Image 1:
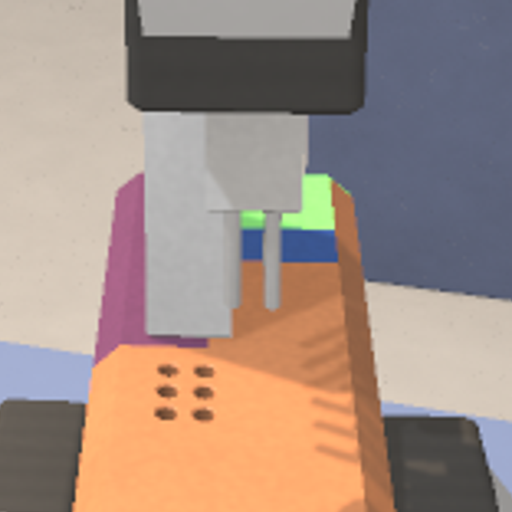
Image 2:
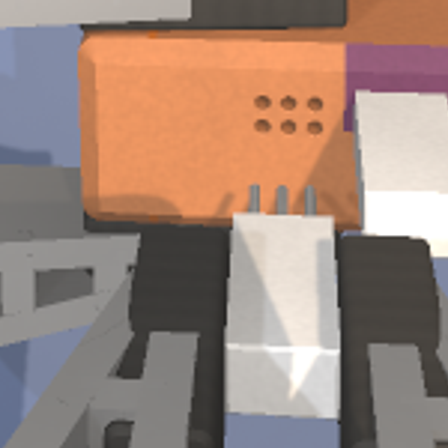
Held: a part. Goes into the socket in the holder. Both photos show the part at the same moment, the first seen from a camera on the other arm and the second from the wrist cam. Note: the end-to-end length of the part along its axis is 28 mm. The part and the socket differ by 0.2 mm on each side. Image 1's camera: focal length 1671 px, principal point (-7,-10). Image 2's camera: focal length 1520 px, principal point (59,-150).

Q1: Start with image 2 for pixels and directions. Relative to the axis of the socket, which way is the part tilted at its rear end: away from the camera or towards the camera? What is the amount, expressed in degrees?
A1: 0°
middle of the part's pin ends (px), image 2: (282,201)
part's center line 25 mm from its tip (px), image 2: (282,359)
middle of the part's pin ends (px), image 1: (252,284)
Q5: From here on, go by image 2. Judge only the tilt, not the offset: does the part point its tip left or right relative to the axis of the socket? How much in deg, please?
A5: 0°
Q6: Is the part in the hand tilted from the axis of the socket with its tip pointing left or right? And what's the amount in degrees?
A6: 0°
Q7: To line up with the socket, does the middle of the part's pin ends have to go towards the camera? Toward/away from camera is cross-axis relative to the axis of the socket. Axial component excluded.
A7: yes
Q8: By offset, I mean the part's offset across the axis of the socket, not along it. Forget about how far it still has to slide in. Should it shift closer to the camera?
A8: Yes
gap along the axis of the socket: 9.1 mm
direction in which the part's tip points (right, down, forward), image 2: [0.14, -0.27, 0.95]
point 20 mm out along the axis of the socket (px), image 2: (288,217)
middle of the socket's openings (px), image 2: (288,116)
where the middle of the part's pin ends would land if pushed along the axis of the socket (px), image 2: (282,157)
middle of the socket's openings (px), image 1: (186,391)
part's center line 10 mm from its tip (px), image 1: (253,150)
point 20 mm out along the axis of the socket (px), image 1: (184,132)
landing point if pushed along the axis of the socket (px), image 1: (250,398)
